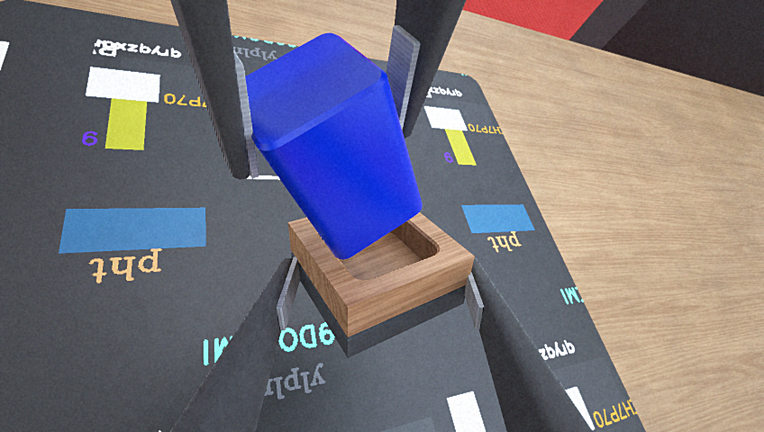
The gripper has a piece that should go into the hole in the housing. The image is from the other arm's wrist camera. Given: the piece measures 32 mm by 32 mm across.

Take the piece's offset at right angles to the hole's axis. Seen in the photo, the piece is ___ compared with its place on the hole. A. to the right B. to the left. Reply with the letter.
B

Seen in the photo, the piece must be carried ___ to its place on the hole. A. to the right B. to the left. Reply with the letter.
A

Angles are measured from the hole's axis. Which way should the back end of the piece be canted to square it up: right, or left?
It should be canted right.

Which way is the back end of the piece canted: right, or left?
It's canted left.

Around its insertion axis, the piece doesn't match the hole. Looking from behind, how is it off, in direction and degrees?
Clockwise by 3°

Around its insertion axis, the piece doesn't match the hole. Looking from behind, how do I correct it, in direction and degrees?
Counter-clockwise by 3°

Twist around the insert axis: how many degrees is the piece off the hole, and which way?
3°, clockwise

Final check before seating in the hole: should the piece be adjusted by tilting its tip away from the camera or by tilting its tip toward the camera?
It should be adjusted by tilting its tip 21° toward the camera.

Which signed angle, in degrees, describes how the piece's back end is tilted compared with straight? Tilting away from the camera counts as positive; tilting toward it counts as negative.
-21°
